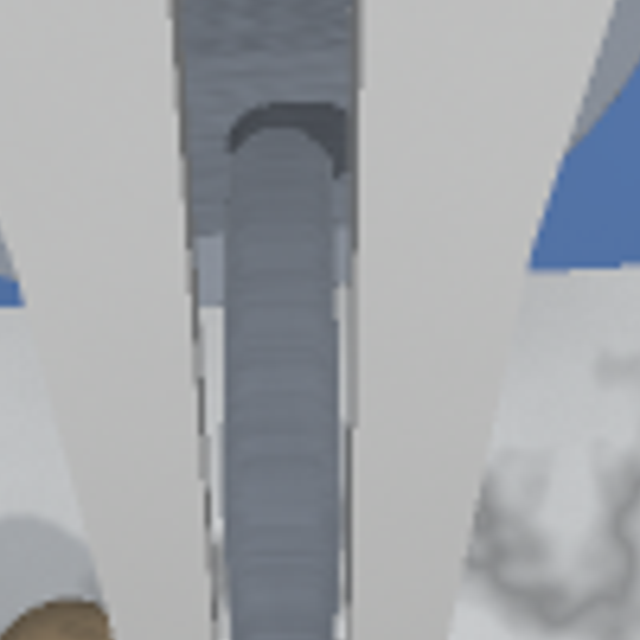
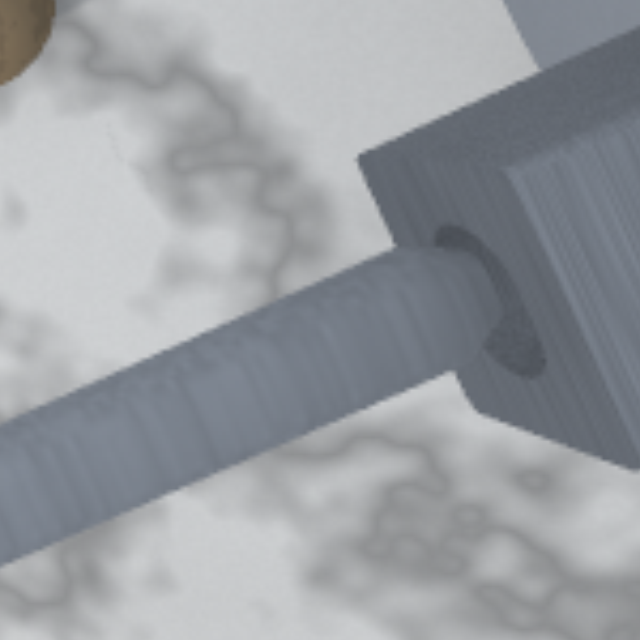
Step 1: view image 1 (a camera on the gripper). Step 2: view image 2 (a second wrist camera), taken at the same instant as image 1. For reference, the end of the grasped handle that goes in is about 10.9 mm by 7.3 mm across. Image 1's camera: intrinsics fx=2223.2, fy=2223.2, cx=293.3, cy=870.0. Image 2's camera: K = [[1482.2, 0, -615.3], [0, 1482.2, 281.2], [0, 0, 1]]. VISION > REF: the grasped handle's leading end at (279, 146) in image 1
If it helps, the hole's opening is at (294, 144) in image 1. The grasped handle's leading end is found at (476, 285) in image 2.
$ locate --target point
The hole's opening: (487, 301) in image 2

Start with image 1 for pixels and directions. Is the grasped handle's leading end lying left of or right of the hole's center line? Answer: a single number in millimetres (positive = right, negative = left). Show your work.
Leading end at (279, 146), hole at (294, 144)
Gap along the axis ≈ 0.3 mm
Pushed straight in, it lands at (279, 144)
Its miss has a component of 15.7 px left
Scale that way ≈ 9.66 px/mm
Offset = 15.7 / 9.66 = 1.6 mm
Answer: -1.6
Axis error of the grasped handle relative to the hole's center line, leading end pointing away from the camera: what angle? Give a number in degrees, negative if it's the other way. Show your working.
If it were straight, the grasped handle would be seen about 38° from end-on
It's seen about 36° from end-on
Its rear end leans 38 - 36 = 2° toward the camera, so its leading end points away from the camera
Answer: 2
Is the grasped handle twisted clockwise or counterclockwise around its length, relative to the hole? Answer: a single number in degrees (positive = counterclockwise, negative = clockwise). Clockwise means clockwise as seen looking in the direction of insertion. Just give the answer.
-3
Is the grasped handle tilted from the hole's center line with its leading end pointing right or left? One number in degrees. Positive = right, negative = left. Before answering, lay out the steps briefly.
Leading end at (279, 146)
50 mm back along its center line: (282, 486)
If it were straight, that would be at (289, 502)
The difference has a component of 6.7 px left
At about 11.06 px/mm, that's 6.7 / 11.06 = 0.6 mm
Its rear end leans asin(0.6 / 50) = 1° that way, so its leading end points right
Answer: 1
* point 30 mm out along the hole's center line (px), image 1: (301, 346)
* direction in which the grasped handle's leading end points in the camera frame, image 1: [-0.01, -0.81, 0.59]
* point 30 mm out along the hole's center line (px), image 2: (128, 456)
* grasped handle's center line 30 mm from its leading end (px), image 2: (122, 441)
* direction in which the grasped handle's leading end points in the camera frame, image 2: [0.89, -0.44, -0.13]
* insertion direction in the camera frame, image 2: [0.88, -0.44, -0.18]
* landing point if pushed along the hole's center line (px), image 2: (480, 283)
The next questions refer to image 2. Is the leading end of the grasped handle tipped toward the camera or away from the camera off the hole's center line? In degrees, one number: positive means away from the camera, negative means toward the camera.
3
